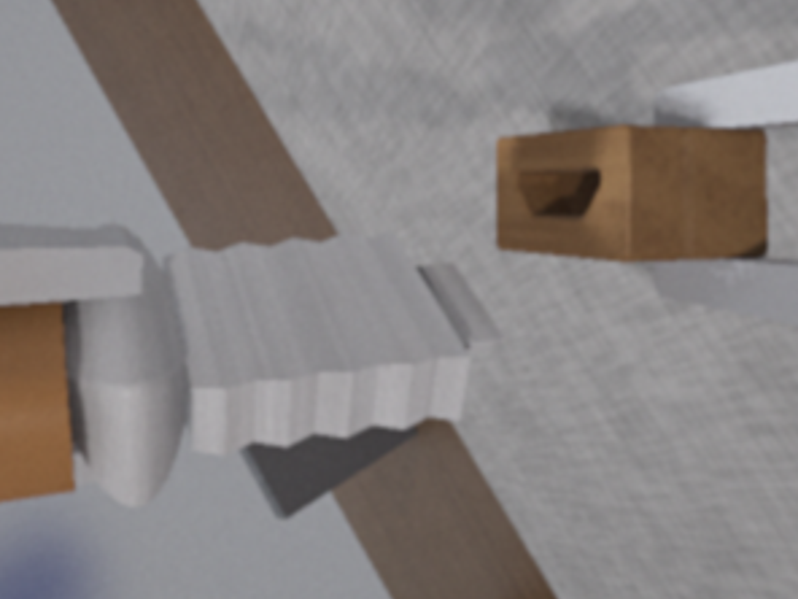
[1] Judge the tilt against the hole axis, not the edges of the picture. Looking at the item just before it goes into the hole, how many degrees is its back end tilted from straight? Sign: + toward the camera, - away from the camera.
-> -7°
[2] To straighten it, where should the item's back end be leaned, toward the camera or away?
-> It should be leaned toward the camera.
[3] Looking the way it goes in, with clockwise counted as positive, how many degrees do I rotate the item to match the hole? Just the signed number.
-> -29
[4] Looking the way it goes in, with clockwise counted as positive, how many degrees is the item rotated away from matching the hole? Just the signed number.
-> +29
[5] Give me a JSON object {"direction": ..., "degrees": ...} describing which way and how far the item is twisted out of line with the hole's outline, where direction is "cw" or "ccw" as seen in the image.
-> {"direction": "cw", "degrees": 29}
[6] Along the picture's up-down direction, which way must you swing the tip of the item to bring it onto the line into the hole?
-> Downward
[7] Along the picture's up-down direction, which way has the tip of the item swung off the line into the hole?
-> Upward
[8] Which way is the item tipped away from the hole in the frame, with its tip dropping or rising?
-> rising
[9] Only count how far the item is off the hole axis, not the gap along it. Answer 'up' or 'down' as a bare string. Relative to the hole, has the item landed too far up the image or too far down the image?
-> down
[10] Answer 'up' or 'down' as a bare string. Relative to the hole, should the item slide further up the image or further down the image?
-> up
